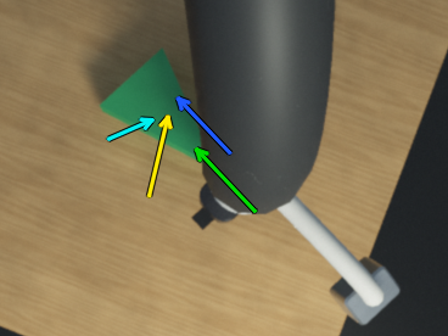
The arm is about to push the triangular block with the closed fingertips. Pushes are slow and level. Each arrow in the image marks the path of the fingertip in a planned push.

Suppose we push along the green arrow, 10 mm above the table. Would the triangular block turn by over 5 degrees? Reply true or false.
false
